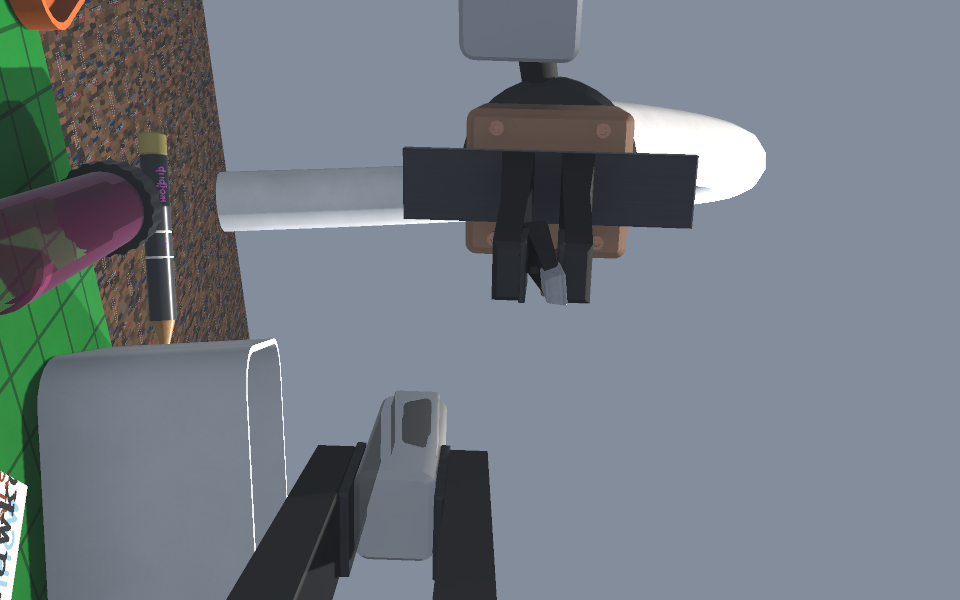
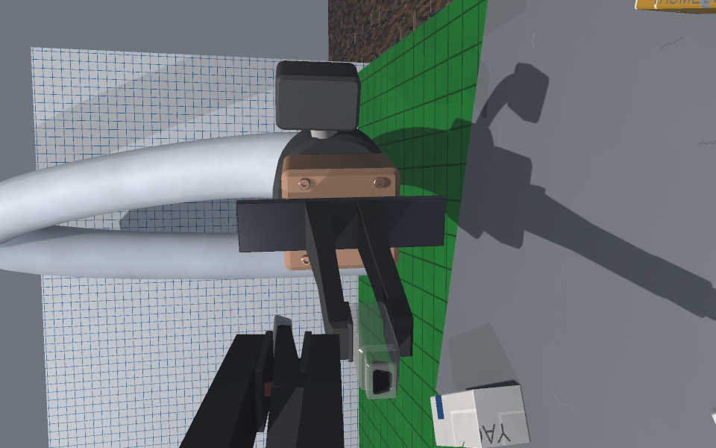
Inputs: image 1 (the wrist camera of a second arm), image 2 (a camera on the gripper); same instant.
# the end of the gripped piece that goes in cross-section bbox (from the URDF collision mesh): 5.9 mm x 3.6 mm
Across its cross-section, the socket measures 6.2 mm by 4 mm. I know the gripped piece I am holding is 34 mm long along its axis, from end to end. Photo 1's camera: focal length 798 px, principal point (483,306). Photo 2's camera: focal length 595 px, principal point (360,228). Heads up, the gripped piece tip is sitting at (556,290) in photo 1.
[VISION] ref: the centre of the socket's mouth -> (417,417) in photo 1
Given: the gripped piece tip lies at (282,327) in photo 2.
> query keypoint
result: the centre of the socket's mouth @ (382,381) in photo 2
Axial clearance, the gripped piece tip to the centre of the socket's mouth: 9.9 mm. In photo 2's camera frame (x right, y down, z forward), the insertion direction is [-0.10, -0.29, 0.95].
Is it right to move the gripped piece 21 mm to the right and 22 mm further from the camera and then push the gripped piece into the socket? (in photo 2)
No. Tilt the gripped piece's tail end 3° to the left, pivoting on its leading end. Turn it 8° anticlockwise, as seen from its tail end. Then make that move, and guide it straight in.
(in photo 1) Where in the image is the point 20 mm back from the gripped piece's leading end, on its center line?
(543,262)
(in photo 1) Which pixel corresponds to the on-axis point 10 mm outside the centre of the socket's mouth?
(422,395)
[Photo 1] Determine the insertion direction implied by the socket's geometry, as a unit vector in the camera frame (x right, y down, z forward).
[-0.01, 0.26, -0.97]
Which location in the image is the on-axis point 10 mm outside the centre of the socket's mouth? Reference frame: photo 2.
(388,405)
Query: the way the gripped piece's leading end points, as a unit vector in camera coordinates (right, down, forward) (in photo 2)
[-0.14, -0.25, 0.96]
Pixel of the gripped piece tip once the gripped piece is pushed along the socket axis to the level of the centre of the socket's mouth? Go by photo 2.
(283,308)
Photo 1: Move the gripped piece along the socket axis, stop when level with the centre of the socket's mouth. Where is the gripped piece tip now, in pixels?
(560,305)
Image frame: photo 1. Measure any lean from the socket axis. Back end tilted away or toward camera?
toward
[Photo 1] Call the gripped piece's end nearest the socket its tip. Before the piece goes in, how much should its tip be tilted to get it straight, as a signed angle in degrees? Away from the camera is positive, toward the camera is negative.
-2°
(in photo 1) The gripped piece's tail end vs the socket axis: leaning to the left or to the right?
left
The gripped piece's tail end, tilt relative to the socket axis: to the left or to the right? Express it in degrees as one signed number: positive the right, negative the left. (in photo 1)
-2
